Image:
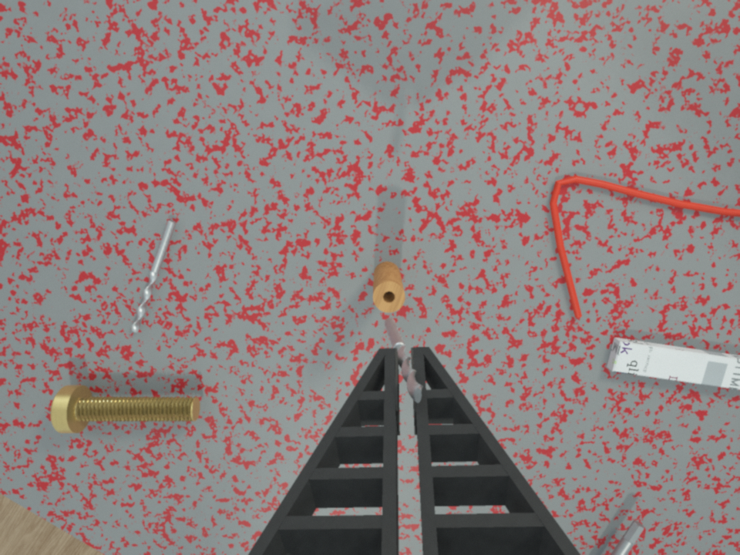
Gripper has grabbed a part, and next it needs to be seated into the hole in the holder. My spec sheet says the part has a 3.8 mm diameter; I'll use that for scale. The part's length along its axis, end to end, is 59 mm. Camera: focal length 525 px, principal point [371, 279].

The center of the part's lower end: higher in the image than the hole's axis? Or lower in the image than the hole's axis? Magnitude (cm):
0.22 cm lower
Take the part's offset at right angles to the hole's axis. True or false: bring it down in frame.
False
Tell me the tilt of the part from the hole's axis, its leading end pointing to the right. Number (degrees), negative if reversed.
-5.2
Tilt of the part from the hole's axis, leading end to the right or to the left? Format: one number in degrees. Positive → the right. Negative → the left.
-5.2
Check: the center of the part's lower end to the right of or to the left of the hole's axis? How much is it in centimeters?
0.04 cm left
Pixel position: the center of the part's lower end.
[389, 322]
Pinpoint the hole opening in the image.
[389, 297]
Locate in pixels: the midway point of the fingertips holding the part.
[404, 360]
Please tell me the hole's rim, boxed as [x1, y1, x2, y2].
[383, 291, 394, 302]
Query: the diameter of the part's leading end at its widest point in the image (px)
11
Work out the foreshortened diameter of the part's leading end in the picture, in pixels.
11
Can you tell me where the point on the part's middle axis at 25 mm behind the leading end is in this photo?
[399, 347]
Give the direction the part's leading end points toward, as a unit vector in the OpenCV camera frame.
[-0.08, -0.21, 0.97]
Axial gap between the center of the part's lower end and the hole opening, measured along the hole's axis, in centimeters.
Unclear when looking along the axis: about 2.30 to 4.40 cm. A side view would settle it.
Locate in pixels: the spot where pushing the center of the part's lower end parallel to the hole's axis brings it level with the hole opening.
[387, 302]
